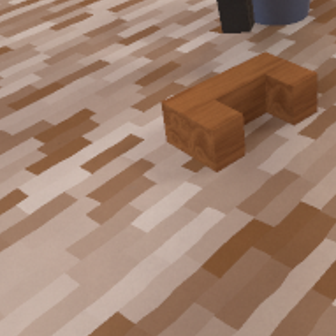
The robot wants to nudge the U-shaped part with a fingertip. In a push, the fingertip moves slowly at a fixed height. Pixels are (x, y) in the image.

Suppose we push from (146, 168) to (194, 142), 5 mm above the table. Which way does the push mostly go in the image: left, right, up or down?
right

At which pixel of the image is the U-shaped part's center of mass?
(239, 104)

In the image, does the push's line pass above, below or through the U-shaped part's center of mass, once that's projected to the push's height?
Through it

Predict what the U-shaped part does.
It slides along with almost no turn.
